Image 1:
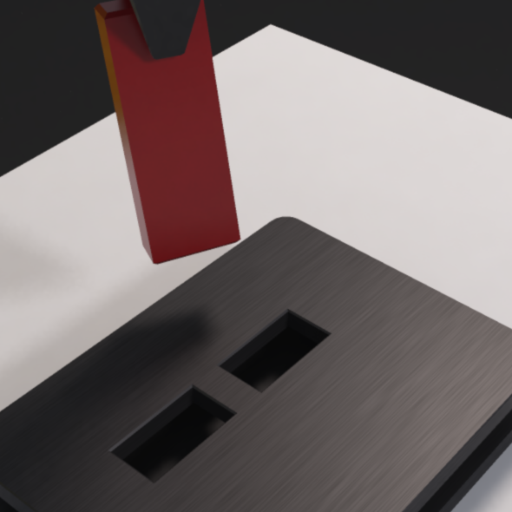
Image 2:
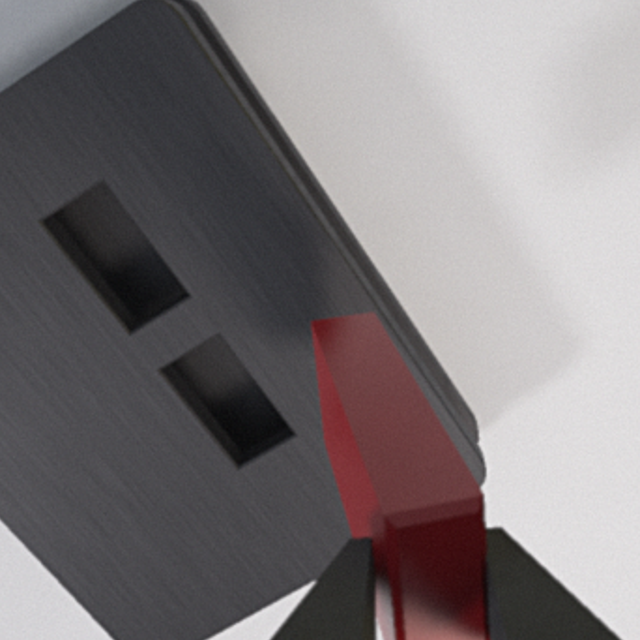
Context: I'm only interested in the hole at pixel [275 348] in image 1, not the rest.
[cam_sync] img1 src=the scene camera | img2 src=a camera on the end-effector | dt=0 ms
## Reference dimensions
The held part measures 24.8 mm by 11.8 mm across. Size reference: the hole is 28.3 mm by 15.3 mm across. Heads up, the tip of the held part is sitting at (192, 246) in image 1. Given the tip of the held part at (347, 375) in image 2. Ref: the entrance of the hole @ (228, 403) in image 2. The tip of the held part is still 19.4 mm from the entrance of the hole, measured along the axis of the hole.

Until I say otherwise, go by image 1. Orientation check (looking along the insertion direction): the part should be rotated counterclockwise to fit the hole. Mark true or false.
True

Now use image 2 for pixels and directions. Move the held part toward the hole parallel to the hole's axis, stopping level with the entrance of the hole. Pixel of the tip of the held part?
(351, 336)

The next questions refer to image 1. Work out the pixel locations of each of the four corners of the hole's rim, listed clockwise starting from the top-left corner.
(218, 364), (287, 310), (329, 333), (261, 391)

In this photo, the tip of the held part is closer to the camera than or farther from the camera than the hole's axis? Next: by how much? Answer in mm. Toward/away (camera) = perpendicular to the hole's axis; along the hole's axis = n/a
22.9 mm farther

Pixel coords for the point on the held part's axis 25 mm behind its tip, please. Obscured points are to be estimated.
(177, 164)

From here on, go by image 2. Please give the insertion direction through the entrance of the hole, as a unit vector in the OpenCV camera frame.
[-0.05, -0.34, 0.94]

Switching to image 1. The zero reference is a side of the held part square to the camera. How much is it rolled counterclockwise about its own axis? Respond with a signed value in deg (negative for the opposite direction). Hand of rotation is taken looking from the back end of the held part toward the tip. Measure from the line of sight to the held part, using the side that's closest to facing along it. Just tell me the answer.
11

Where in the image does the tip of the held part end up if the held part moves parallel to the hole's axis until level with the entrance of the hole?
(196, 298)

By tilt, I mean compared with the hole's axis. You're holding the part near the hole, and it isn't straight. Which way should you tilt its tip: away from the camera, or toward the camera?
away

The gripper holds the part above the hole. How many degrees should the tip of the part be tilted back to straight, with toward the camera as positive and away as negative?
-11°

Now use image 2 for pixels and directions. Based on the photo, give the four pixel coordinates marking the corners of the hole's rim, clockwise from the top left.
(159, 370), (218, 334), (295, 435), (237, 468)

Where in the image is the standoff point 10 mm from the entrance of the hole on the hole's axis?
(220, 425)

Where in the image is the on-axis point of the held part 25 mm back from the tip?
(371, 432)

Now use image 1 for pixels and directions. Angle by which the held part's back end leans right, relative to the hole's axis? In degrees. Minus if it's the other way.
-5

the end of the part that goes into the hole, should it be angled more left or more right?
left

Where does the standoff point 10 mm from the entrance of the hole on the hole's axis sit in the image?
(274, 322)
